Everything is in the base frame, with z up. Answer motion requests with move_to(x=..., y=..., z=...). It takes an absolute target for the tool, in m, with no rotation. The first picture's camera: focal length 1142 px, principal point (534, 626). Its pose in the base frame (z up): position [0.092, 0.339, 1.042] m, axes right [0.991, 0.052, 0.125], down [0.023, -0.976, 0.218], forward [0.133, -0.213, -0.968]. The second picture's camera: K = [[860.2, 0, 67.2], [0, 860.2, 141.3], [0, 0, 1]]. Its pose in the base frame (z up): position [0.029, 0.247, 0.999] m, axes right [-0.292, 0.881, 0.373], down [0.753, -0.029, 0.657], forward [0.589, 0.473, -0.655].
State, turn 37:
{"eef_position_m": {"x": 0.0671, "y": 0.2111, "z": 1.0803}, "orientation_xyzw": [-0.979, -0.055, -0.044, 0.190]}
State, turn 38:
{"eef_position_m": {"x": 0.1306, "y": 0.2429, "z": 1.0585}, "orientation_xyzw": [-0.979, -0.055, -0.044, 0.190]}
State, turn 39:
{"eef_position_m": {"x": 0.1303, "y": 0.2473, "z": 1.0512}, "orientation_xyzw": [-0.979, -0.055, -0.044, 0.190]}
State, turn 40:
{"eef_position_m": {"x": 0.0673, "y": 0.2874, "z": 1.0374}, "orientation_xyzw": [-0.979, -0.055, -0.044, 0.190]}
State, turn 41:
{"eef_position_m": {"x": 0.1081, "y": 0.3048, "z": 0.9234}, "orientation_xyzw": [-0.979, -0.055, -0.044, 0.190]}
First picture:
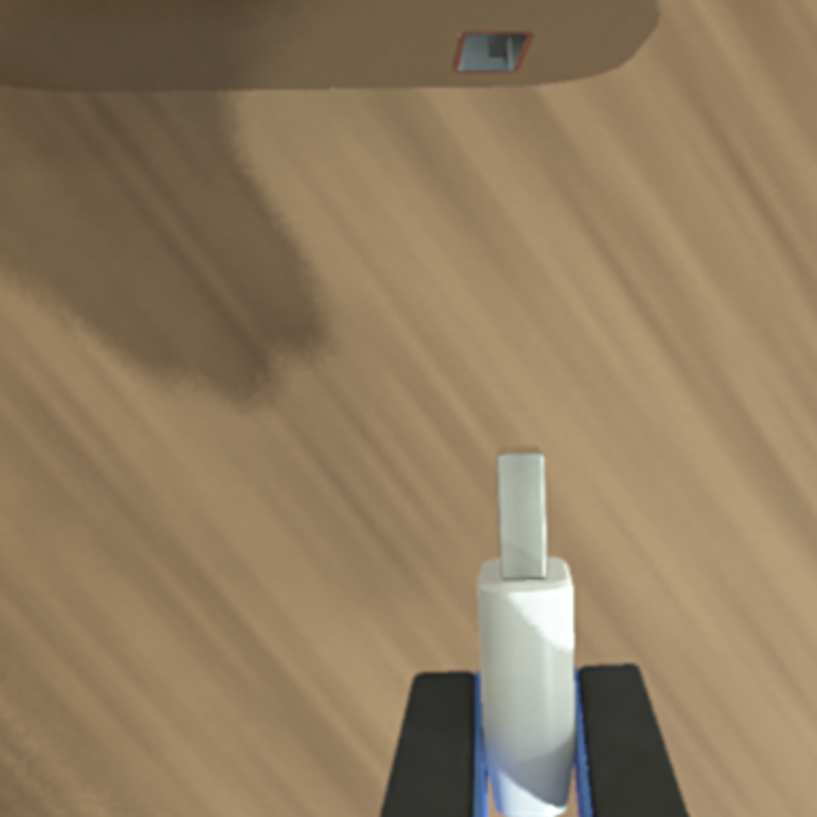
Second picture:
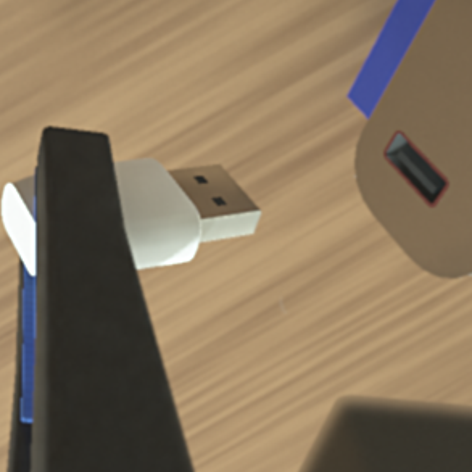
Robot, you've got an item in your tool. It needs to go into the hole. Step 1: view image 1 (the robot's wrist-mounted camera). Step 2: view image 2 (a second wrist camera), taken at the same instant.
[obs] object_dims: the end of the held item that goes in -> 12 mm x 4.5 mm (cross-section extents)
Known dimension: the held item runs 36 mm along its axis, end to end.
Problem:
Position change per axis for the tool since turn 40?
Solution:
{"x": 0.0408, "y": 0.0174, "z": -0.1140}

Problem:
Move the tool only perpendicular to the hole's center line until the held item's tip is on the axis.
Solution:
move_to(x=0.1070, y=0.3047, z=0.9239)
